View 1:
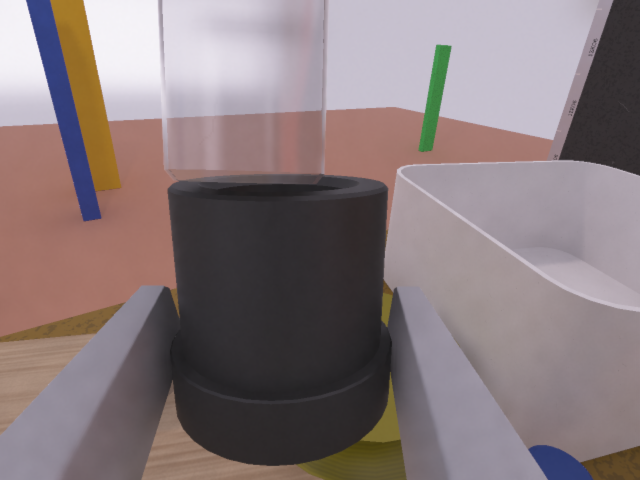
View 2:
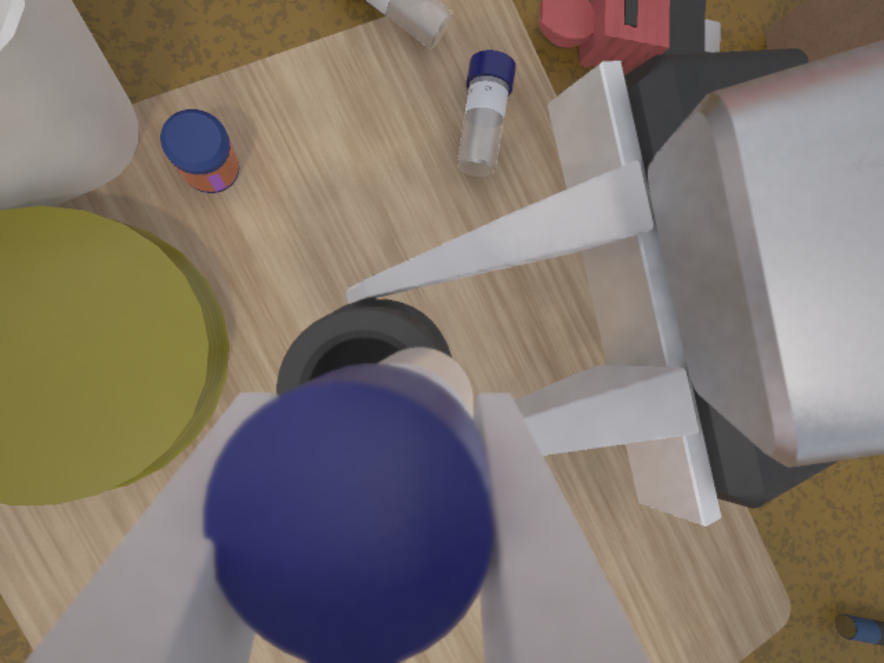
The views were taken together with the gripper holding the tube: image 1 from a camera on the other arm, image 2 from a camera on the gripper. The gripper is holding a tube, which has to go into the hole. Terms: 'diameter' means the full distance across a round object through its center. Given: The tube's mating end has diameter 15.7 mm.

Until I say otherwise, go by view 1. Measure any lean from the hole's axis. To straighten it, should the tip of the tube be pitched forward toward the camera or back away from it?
The tip should be pitched back away from the camera.

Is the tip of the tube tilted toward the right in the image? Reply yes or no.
no

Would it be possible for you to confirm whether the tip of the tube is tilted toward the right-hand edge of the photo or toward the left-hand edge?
It is tilted toward the left-hand edge.

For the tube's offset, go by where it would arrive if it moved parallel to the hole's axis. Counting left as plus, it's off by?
4 mm

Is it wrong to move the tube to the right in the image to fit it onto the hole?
No

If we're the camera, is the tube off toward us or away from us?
toward us
